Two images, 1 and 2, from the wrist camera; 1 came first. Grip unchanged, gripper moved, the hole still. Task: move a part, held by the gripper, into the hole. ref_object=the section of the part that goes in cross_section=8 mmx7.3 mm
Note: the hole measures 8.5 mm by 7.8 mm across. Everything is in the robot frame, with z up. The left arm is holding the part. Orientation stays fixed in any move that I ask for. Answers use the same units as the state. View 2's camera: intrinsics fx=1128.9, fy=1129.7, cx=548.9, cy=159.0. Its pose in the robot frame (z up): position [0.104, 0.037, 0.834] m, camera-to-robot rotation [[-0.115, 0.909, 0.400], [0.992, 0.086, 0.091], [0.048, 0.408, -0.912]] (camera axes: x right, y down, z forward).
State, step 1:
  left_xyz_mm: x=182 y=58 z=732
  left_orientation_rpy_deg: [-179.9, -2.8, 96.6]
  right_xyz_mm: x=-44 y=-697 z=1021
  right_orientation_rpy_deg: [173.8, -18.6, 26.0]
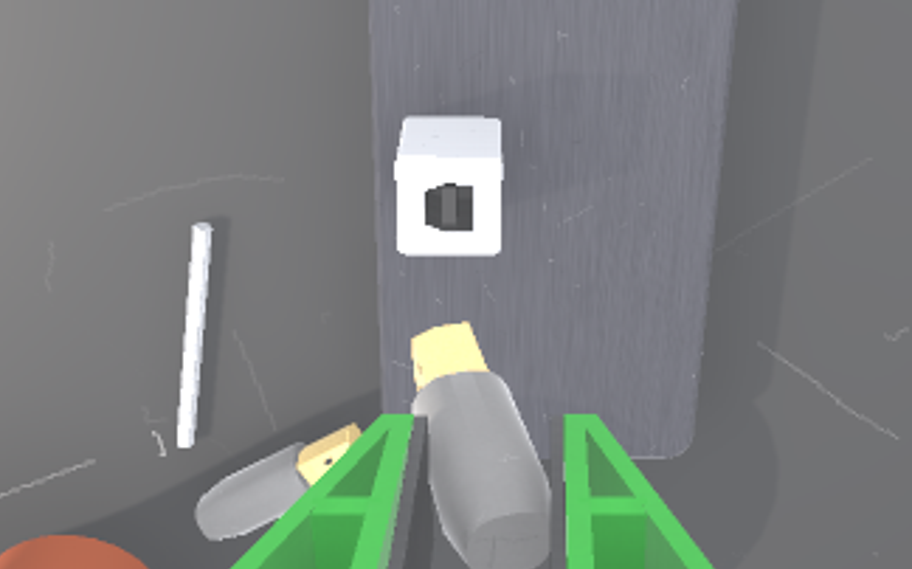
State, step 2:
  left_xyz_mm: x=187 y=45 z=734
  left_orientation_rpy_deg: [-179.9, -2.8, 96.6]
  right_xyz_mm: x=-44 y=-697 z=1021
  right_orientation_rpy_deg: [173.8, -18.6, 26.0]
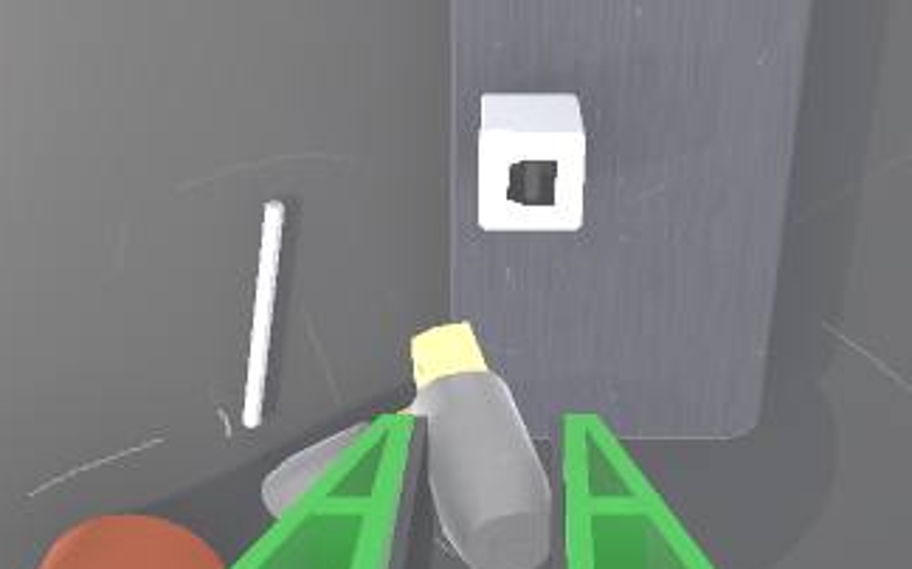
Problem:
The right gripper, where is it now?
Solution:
x=-44 y=-697 z=1021
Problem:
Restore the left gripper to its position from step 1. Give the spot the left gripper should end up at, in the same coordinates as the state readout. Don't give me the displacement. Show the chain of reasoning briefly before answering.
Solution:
Now at x=187 y=45 z=734
Move by x=-5 y=13 z=-2
x: 187 - 5 = 182
y: 45 + 13 = 58
z: 734 - 2 = 732
Answer: x=182 y=58 z=732
